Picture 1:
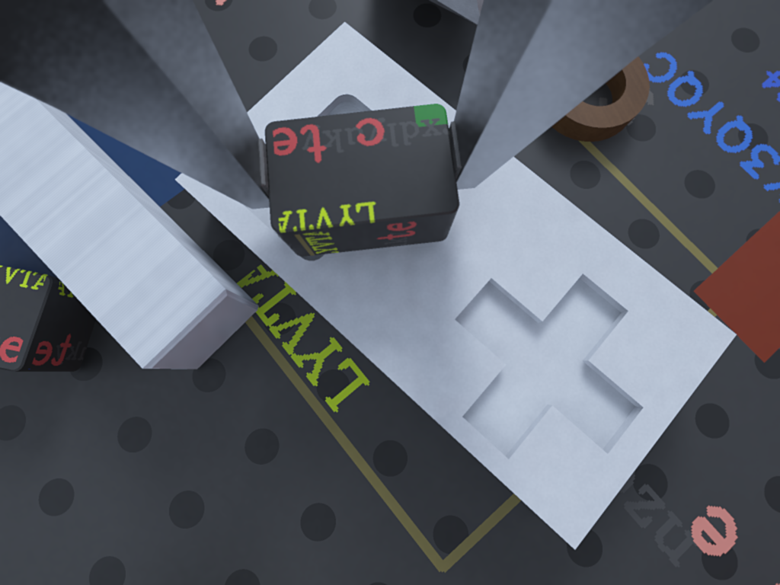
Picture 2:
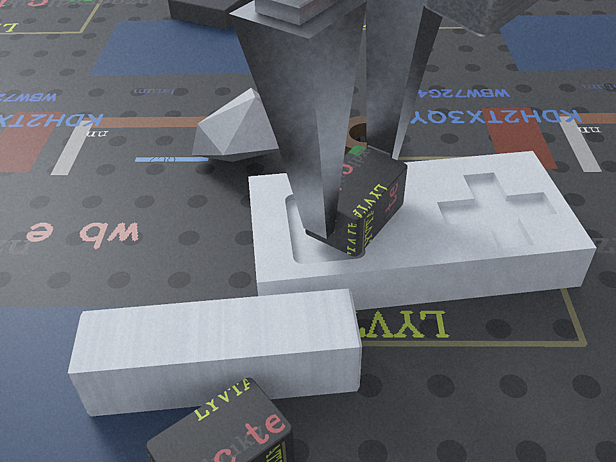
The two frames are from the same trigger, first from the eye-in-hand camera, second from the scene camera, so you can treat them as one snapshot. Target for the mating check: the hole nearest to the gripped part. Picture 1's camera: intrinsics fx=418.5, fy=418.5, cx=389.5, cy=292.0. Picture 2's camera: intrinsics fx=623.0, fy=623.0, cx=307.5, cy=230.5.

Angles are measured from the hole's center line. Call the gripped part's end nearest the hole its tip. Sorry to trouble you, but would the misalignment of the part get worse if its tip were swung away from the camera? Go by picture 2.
Yes
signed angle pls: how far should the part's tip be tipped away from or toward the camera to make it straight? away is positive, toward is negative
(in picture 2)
-2°
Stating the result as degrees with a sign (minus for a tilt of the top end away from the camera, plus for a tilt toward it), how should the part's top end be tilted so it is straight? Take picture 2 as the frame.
-2°
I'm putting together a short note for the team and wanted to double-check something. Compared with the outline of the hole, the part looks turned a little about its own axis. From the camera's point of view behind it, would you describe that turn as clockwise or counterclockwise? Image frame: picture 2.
Clockwise
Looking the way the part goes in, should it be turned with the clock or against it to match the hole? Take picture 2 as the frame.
Against it
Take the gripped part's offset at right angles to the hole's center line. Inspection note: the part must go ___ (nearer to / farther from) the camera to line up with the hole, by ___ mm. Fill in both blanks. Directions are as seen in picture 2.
Nearer to, 2.8 mm
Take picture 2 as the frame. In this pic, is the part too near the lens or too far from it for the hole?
Too far
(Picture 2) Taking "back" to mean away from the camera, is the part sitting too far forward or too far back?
too far back
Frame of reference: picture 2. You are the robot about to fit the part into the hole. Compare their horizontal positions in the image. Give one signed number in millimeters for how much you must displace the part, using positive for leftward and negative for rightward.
+14.8 mm
